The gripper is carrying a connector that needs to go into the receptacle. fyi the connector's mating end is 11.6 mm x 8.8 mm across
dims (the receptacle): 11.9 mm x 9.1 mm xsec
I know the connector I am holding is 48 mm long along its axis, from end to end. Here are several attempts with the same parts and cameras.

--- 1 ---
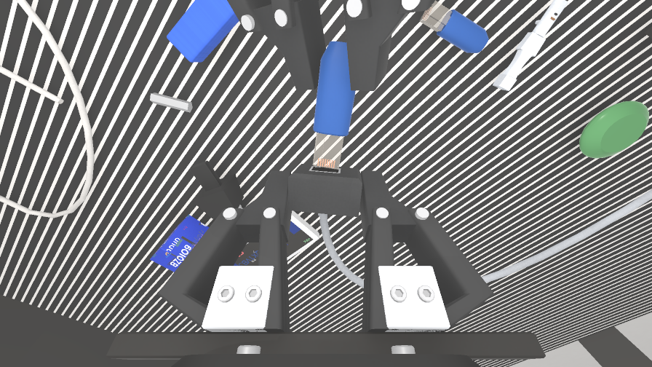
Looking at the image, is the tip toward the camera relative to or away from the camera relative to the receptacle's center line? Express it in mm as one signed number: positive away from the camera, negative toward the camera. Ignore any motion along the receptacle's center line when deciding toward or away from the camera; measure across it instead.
+1

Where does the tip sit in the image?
(326, 165)

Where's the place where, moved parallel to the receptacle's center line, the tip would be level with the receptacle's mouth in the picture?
(325, 168)

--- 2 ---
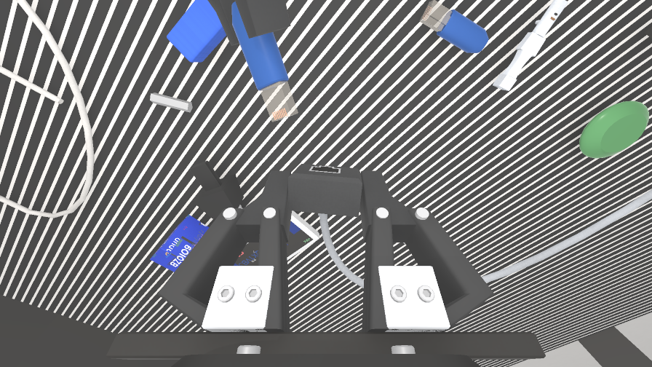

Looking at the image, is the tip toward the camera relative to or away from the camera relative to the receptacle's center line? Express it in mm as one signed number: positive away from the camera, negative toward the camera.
+15

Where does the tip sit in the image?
(285, 117)

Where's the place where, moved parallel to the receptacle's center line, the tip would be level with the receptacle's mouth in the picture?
(285, 160)

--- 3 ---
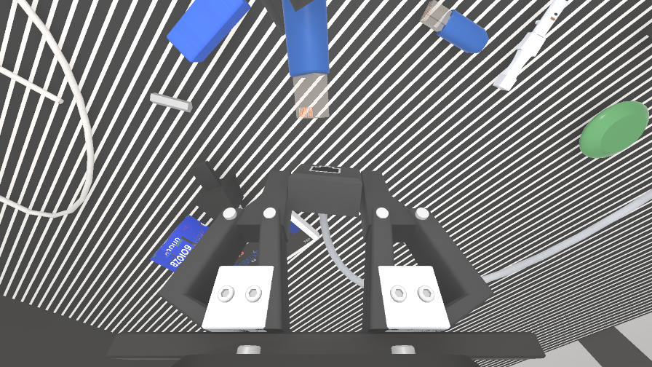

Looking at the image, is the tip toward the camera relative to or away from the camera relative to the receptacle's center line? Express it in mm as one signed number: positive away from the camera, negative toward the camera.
-8

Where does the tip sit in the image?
(312, 117)

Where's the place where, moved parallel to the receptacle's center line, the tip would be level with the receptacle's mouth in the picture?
(310, 173)

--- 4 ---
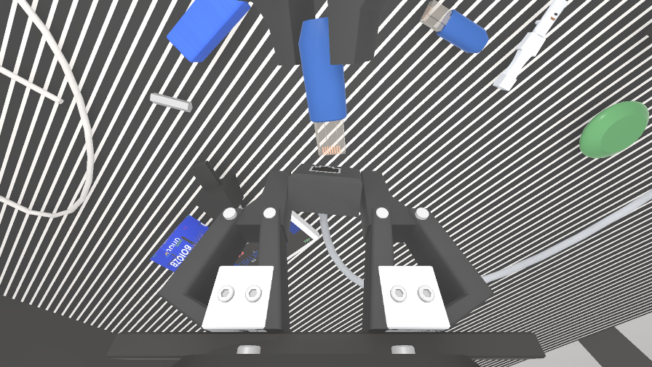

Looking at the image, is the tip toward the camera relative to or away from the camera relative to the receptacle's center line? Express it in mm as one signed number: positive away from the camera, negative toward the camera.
+1

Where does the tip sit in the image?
(332, 152)

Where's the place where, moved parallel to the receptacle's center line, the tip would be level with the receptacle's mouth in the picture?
(331, 169)

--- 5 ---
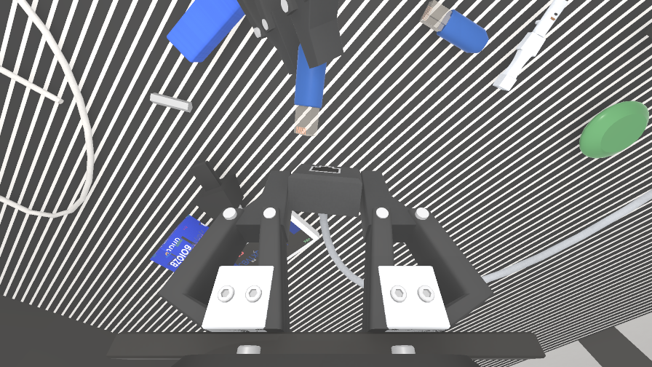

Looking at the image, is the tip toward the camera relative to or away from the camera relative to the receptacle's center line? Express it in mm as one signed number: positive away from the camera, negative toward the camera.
+30

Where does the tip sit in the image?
(305, 134)

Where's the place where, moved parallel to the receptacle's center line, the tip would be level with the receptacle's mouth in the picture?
(304, 155)

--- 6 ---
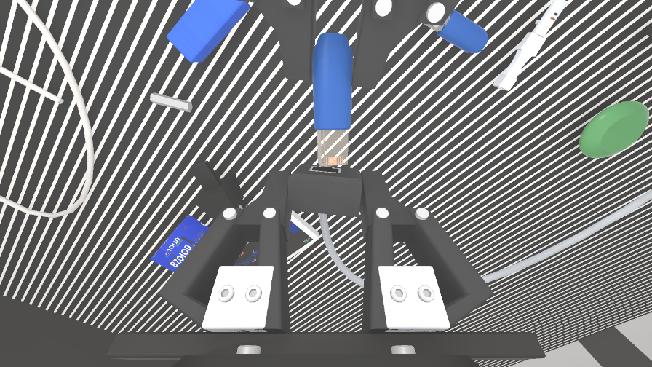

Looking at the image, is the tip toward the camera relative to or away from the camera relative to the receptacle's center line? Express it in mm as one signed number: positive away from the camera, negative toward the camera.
-3

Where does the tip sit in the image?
(332, 164)

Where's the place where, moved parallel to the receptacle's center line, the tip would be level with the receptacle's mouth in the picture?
(332, 171)

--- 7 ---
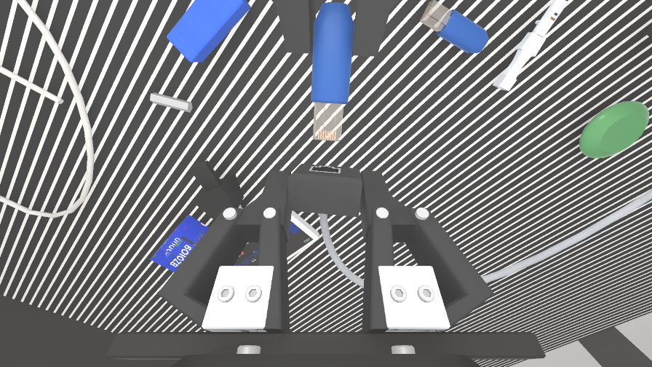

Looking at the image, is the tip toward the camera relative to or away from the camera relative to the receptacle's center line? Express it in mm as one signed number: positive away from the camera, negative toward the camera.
0

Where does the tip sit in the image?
(327, 139)

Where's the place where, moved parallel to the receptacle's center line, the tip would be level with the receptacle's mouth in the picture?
(325, 169)

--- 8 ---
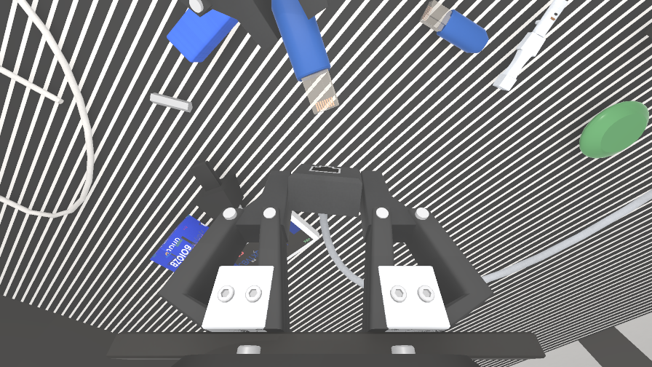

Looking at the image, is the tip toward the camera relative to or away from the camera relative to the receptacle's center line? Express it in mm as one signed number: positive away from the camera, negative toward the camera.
+6

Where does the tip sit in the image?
(326, 109)

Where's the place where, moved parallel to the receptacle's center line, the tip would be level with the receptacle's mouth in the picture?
(323, 166)
